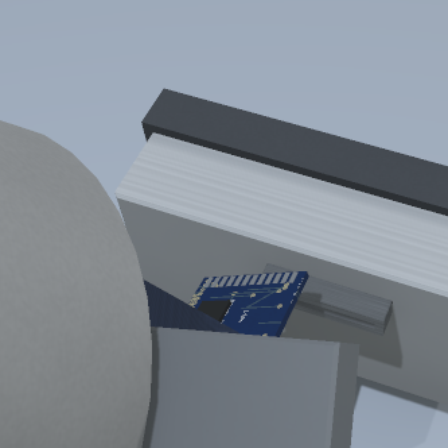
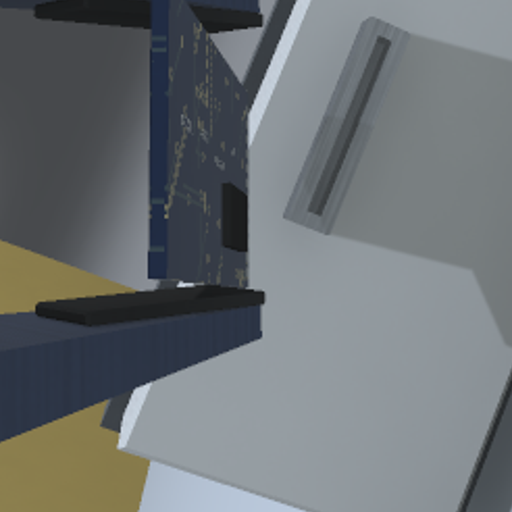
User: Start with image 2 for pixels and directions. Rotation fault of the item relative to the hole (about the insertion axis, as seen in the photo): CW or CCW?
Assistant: CCW
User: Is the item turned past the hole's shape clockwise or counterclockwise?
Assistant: counterclockwise
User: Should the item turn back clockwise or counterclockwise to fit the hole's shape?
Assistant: clockwise
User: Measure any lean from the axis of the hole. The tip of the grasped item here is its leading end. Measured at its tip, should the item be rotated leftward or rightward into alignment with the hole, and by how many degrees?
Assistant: Leftward, 10.9°
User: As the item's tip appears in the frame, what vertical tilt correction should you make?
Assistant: Tip tilted up
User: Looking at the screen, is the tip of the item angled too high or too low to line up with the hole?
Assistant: Too low
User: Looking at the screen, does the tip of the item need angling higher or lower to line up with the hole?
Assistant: Higher
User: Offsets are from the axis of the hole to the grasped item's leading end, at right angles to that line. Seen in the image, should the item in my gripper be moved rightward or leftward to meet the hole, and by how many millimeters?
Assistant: Rightward, 15.2 mm
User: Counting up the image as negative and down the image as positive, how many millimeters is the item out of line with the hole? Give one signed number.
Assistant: +9.1 mm
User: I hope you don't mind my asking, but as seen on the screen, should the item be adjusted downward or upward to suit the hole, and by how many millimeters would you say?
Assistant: Upward, 9.1 mm
